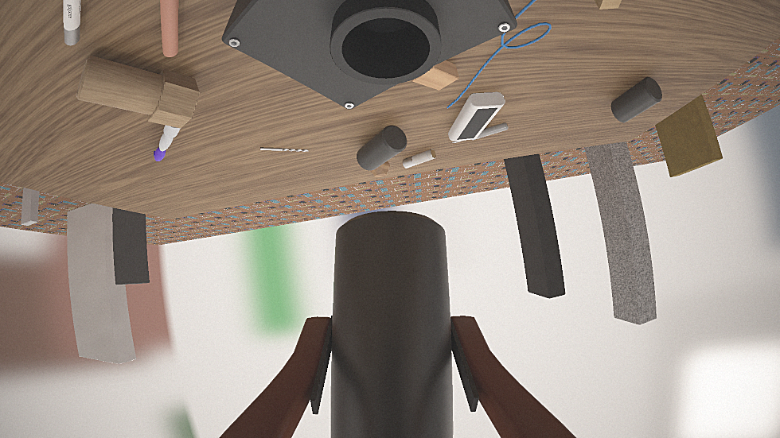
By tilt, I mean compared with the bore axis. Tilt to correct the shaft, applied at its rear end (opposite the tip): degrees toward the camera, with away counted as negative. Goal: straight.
-6.6°
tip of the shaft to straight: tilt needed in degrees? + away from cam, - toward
-6.6°
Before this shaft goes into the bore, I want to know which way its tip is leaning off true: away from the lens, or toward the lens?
Away from the lens
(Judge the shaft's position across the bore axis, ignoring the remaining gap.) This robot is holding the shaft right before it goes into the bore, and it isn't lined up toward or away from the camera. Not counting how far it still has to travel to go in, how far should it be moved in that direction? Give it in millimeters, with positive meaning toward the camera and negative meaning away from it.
+5.6 mm
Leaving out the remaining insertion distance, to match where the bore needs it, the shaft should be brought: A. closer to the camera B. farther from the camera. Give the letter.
A
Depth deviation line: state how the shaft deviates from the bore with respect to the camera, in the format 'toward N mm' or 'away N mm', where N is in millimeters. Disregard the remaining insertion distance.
away 5.6 mm
